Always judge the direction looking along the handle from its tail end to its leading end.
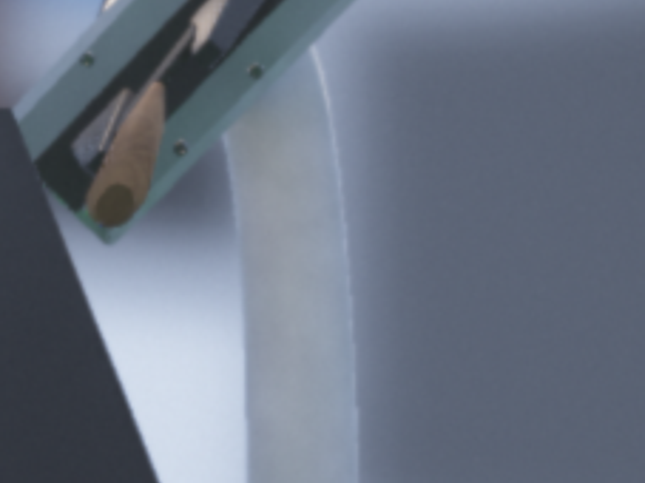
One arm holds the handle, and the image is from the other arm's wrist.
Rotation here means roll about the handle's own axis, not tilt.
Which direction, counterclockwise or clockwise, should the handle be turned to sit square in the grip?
counterclockwise
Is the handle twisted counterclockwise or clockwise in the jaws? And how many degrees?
clockwise, 6°
